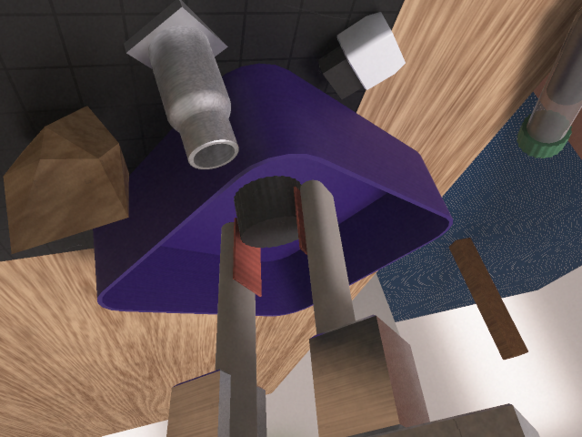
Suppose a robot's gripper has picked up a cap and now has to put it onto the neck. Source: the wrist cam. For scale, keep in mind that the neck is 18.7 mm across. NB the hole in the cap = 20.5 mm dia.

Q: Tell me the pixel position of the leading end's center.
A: (268, 194)
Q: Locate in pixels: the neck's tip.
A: (214, 155)
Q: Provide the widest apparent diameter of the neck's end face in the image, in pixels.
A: 52
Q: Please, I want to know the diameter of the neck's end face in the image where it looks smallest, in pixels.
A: 26
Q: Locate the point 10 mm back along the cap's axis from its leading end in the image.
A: (273, 219)
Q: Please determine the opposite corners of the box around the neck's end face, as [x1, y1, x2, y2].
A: [188, 140, 239, 169]
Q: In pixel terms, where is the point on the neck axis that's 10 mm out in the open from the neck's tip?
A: (222, 179)
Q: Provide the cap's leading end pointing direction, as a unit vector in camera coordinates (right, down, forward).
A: [-0.20, -0.89, 0.41]
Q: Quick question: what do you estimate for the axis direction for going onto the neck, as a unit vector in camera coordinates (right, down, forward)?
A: [-0.33, -0.89, 0.32]
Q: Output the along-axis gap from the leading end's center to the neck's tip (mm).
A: 21
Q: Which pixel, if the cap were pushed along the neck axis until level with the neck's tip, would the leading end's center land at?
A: (250, 145)
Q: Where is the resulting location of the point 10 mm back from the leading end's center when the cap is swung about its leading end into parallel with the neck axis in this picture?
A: (277, 219)
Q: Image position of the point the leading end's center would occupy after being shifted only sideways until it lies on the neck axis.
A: (230, 205)
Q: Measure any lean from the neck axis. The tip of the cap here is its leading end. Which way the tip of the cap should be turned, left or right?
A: It should be turned to the left.
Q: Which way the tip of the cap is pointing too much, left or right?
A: It points too much to the right.
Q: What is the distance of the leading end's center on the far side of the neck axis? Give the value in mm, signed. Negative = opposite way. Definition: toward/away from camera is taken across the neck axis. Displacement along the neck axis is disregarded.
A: 1
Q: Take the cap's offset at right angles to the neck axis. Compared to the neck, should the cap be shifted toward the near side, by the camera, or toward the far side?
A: Toward the near side, 1 mm.
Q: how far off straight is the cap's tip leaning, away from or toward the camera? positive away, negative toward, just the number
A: +5°
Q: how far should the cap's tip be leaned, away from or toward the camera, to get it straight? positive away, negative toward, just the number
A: -5°
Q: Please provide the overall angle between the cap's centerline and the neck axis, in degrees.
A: 9
